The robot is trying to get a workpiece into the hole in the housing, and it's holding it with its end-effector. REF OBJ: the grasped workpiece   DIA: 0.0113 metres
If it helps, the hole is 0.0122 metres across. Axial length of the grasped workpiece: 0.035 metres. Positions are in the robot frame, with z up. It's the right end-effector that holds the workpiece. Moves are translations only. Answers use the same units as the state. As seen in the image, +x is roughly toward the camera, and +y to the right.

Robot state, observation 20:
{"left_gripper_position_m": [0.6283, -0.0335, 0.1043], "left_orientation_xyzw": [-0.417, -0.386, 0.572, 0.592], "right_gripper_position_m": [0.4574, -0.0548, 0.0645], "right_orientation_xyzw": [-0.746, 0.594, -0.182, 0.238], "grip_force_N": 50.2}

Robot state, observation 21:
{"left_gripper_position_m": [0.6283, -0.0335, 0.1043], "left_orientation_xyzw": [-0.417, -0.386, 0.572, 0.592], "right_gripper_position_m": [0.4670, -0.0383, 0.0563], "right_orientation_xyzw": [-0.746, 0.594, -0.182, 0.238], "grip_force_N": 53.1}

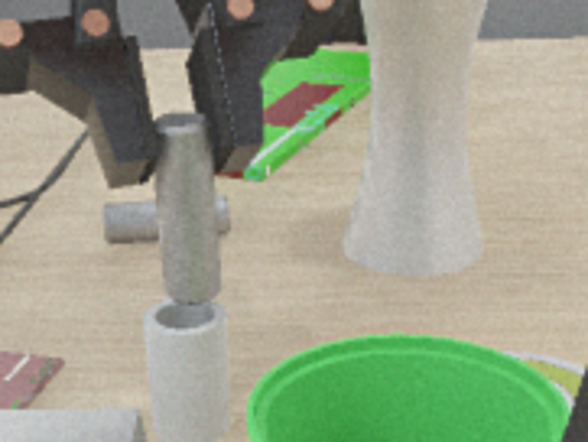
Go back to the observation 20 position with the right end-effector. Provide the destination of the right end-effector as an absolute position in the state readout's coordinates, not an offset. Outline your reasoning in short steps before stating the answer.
Now at [0.4670, -0.0383, 0.0563]
Move by [-0.0096, -0.0165, 0.0082]
x: 0.4670 - 0.0096 = 0.4574
y: -0.0383 - 0.0165 = -0.0548
z: 0.0563 + 0.0082 = 0.0645
Answer: [0.4574, -0.0548, 0.0645]
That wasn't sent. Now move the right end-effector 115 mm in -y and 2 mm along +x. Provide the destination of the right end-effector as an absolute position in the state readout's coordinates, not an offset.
[0.4690, -0.1533, 0.0563]
